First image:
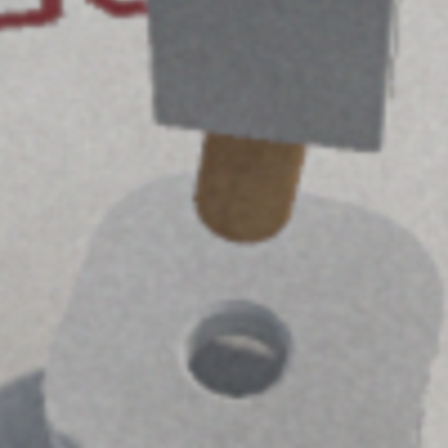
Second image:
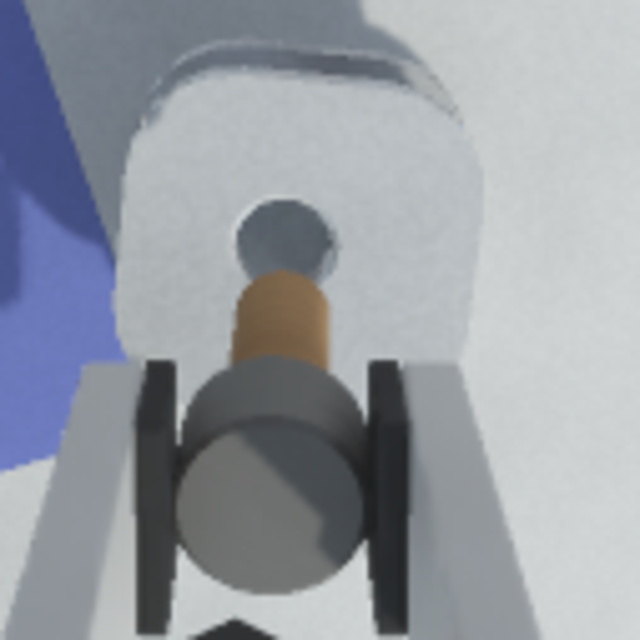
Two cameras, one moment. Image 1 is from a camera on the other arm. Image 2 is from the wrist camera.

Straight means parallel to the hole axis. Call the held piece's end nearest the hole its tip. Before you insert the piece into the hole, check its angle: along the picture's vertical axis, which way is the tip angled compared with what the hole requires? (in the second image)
Up
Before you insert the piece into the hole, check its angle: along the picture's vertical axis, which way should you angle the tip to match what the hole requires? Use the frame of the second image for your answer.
Down
